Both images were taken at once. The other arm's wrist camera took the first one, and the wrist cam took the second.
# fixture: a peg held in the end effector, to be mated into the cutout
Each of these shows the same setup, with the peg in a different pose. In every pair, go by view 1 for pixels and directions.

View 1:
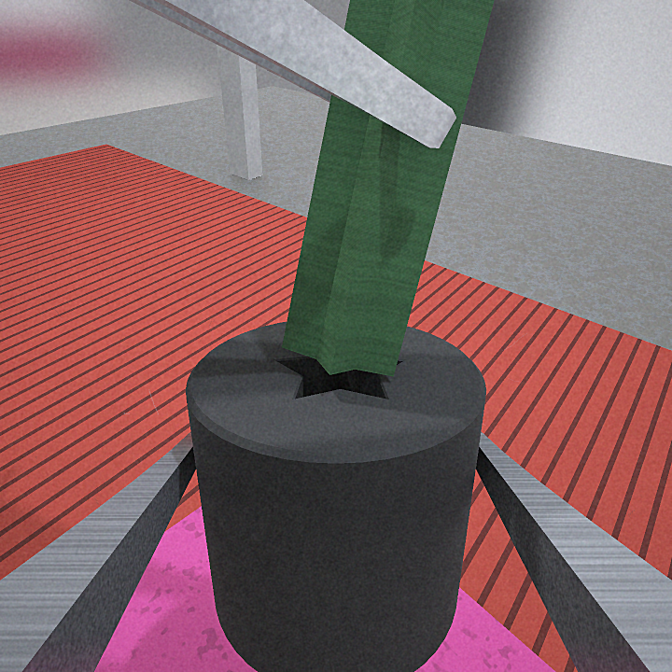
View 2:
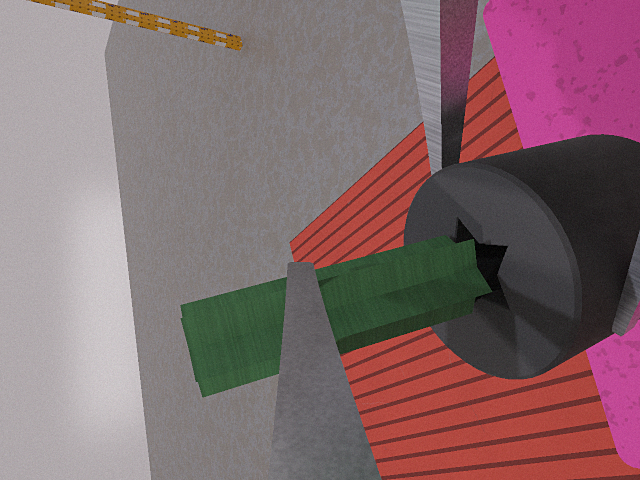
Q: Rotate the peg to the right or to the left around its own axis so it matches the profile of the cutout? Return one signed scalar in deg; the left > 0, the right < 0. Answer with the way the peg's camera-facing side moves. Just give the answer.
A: 26
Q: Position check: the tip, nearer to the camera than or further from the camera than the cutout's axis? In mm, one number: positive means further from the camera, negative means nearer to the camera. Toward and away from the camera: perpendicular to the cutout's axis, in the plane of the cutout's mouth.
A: -0.2

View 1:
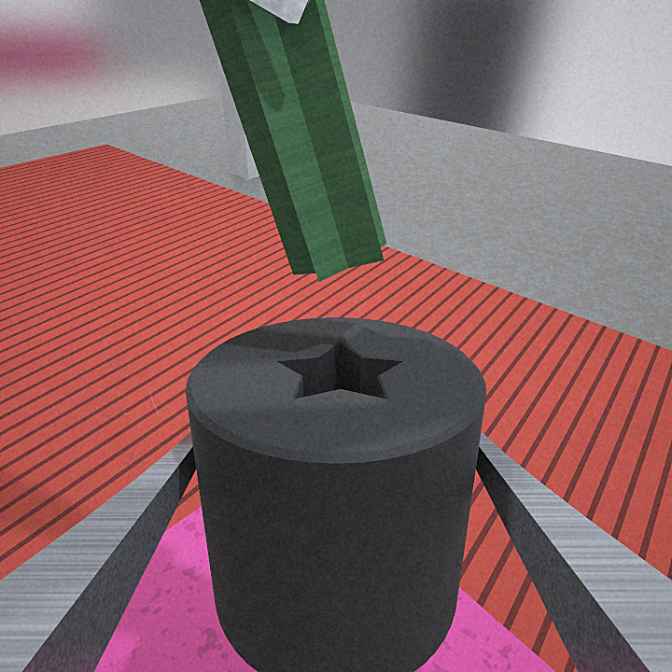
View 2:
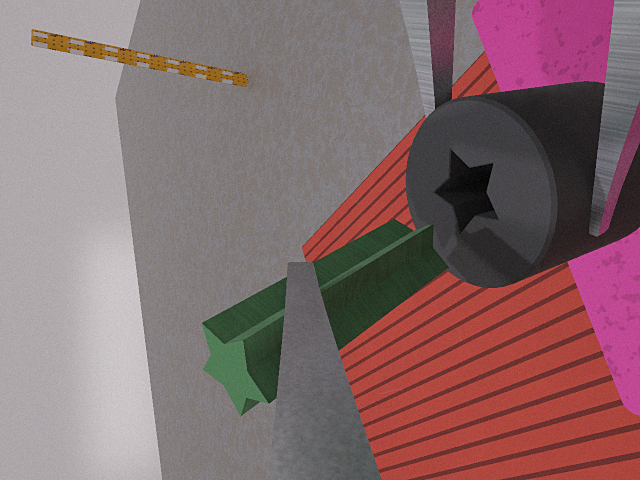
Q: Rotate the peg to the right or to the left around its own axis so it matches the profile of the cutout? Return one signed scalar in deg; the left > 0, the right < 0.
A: 10
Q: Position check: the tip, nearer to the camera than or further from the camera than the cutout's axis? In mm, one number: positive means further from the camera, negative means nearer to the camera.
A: 20.8

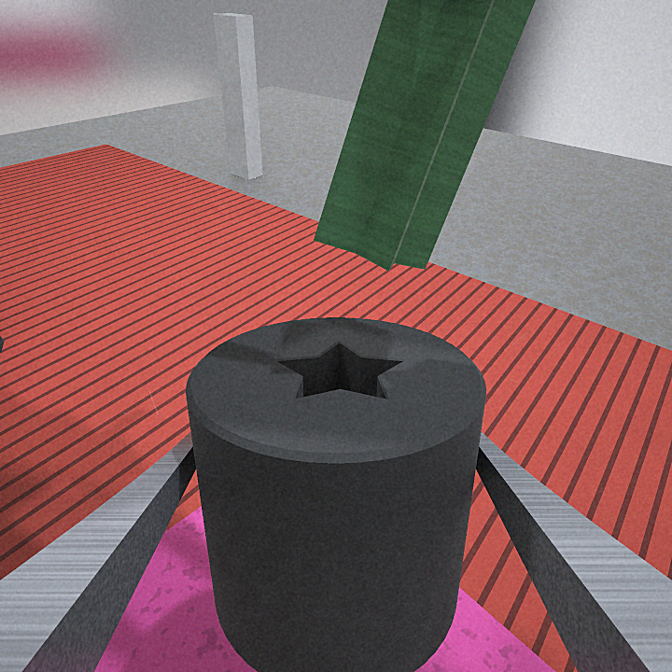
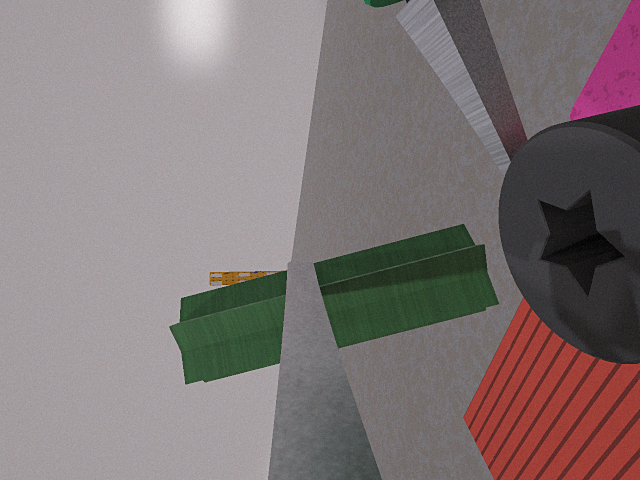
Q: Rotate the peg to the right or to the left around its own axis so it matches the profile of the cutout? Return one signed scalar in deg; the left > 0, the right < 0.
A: -19
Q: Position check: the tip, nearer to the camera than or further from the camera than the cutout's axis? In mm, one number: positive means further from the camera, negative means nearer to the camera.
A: 0.5
